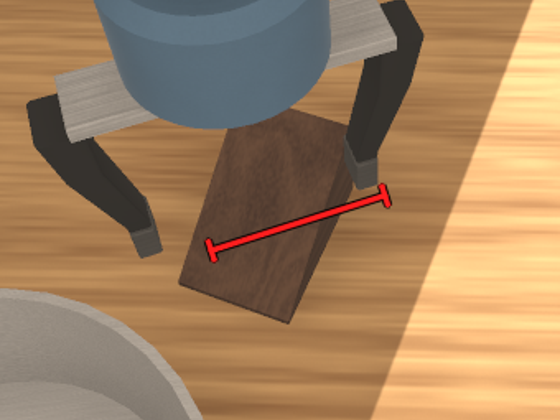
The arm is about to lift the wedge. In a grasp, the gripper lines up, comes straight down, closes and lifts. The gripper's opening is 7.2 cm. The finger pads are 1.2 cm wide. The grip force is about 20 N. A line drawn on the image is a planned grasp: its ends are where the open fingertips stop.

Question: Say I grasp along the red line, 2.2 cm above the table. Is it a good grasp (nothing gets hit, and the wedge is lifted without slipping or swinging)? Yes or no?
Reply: No
